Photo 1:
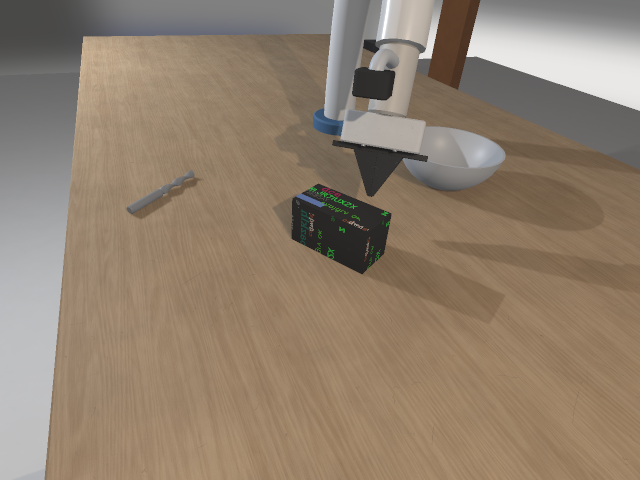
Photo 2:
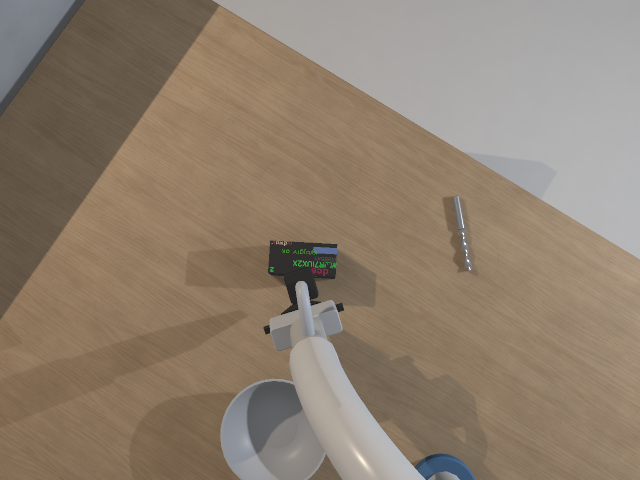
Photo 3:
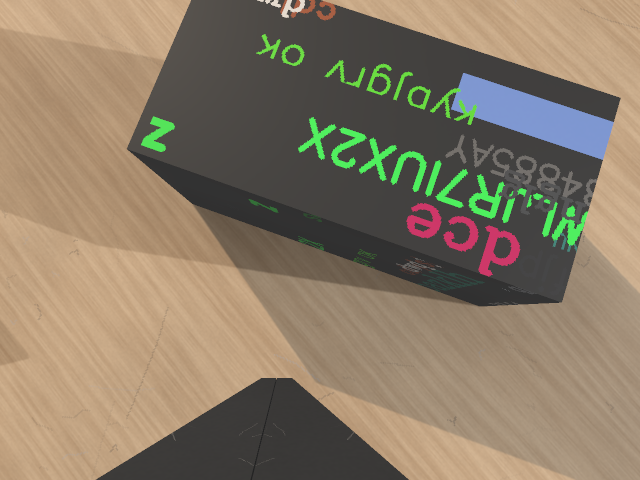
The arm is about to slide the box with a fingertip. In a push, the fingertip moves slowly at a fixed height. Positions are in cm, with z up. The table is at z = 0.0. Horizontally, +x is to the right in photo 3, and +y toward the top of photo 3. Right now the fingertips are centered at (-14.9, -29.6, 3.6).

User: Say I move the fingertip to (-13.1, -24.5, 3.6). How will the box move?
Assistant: It slides along with almost no turn.

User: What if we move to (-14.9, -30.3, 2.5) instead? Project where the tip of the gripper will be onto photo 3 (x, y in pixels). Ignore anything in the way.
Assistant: (281, 422)

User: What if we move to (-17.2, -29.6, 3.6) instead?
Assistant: (172, 398)

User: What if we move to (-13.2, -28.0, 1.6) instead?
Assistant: (353, 321)

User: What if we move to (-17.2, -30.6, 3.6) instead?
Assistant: (169, 450)

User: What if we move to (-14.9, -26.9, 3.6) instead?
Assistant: (279, 271)

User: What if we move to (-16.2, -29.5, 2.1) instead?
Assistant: (231, 384)
